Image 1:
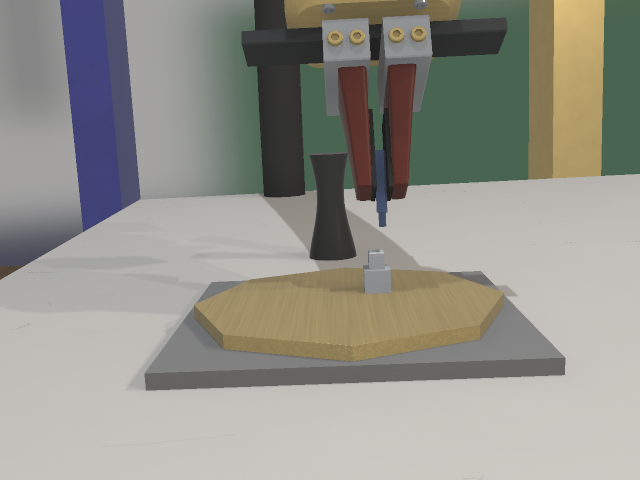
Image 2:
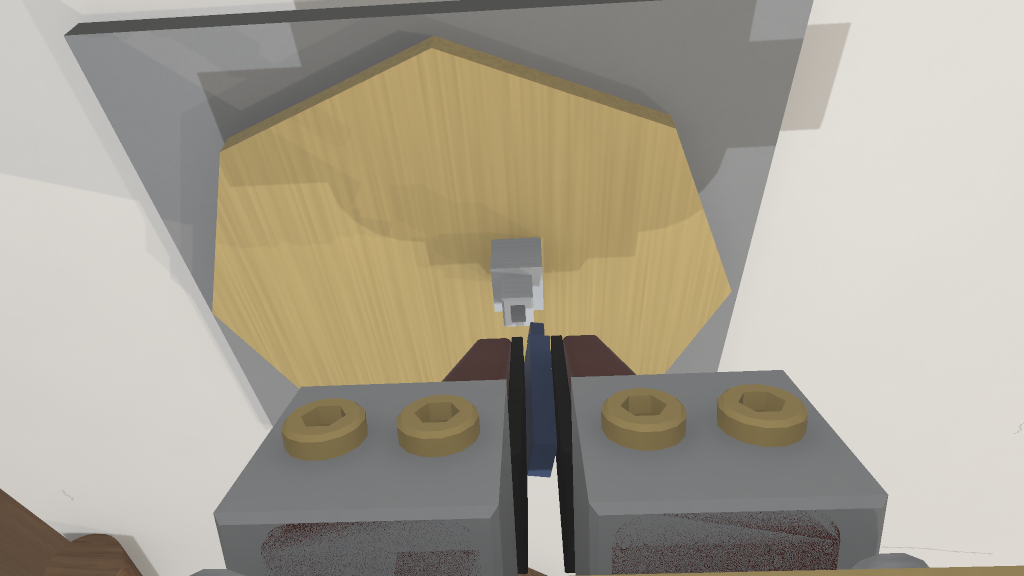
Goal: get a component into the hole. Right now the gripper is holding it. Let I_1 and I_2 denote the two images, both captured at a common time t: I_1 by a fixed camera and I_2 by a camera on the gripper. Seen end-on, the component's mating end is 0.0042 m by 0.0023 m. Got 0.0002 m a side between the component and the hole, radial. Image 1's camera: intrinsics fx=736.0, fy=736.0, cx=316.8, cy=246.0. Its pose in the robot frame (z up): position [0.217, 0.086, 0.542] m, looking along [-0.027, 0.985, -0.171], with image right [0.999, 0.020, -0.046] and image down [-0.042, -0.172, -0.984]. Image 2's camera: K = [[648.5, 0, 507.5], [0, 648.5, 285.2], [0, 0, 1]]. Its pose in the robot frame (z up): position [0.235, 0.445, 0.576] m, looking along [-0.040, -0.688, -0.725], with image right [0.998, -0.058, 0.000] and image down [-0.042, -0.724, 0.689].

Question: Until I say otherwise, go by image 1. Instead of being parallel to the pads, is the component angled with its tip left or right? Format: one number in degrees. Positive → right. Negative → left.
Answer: -1

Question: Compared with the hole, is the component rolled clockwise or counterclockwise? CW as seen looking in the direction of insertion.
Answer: Clockwise

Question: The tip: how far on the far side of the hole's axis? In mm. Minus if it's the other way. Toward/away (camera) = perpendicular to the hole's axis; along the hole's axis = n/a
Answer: 4.3

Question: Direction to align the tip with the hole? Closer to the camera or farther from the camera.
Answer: Closer

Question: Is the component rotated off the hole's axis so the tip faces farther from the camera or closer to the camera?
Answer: Closer

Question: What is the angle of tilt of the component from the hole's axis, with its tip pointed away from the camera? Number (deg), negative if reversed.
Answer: -10

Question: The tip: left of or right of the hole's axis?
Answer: Right

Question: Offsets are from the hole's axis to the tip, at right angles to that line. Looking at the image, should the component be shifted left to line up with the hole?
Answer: Yes
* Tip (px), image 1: [382, 226]
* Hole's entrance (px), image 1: [375, 250]
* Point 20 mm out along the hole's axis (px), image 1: [374, 197]
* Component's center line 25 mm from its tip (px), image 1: [380, 160]
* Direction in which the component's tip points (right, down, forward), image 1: [0.03, 1.00, 0.00]
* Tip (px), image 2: [535, 331]
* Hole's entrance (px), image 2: [518, 313]
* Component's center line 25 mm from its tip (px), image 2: [541, 440]
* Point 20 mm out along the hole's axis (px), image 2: [519, 401]
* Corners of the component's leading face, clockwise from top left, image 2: [530, 321], [543, 322], [540, 341], [527, 340]
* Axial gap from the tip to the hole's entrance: 8.4 mm
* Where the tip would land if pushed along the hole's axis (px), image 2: [533, 297]
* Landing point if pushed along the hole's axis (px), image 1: [383, 248]

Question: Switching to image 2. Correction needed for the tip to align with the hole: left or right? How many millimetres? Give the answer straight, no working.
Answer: Left, 3.0 mm

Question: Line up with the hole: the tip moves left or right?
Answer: Left
